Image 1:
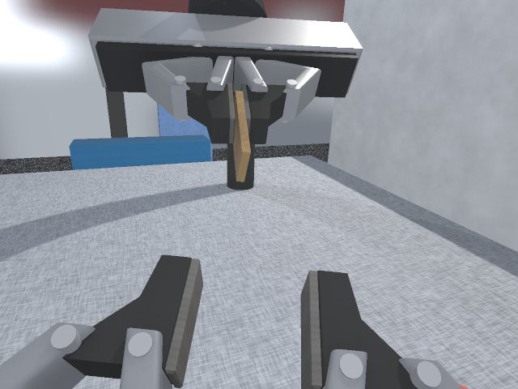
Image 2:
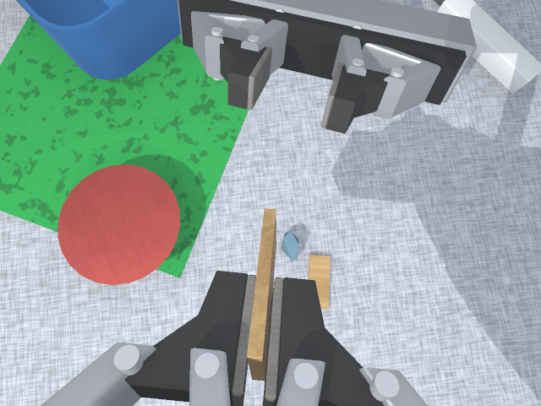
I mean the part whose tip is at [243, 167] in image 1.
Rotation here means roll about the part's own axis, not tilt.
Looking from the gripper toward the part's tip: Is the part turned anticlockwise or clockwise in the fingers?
Anticlockwise
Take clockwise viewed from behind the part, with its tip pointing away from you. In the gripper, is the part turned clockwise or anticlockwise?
Anticlockwise
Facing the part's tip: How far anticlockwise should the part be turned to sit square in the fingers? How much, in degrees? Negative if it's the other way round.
5
